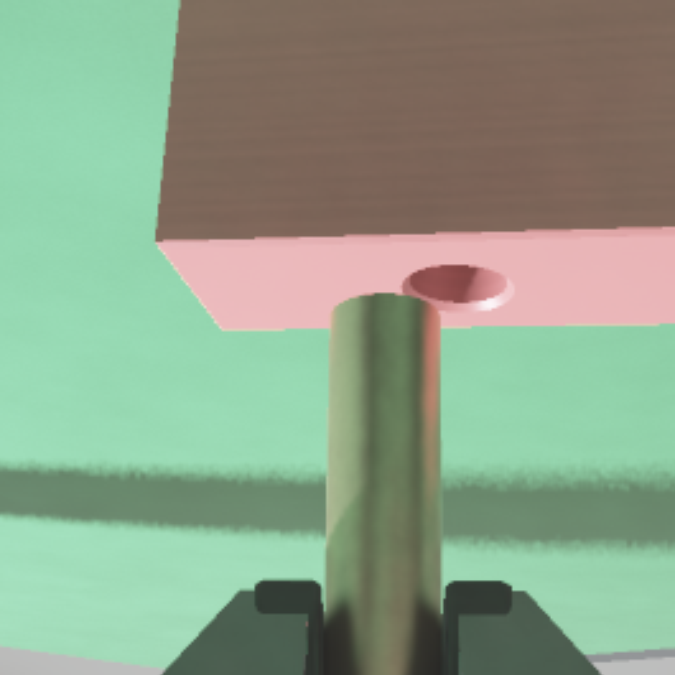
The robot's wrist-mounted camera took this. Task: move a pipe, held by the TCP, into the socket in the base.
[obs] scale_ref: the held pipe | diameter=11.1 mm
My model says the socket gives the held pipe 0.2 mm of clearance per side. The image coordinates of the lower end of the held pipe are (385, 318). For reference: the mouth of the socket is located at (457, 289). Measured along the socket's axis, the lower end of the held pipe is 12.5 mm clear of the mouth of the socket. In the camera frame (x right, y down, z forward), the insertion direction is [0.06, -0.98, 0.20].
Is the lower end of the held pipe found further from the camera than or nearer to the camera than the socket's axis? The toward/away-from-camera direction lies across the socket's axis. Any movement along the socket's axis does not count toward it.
nearer
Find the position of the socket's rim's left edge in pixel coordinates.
(408, 287)
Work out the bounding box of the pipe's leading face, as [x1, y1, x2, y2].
[330, 293, 440, 341]
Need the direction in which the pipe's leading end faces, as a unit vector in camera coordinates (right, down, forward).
[0.01, -0.97, 0.25]
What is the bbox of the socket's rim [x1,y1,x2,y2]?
[408, 268, 507, 309]
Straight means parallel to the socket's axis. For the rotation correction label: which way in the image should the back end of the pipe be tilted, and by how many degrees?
Left, 3°
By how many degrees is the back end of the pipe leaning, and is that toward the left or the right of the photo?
3°, toward the right.
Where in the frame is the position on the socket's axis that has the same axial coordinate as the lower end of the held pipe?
(452, 390)
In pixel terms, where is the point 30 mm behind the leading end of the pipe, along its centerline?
(383, 613)
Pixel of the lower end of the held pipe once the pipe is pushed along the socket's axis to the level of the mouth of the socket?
(392, 202)
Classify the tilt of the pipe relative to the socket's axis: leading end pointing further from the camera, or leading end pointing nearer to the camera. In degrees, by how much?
further, 3 deg
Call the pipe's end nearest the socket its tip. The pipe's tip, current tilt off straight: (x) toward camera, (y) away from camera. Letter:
y
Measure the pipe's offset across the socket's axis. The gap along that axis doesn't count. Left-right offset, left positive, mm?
7.7 mm
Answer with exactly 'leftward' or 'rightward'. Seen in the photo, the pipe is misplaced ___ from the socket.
leftward
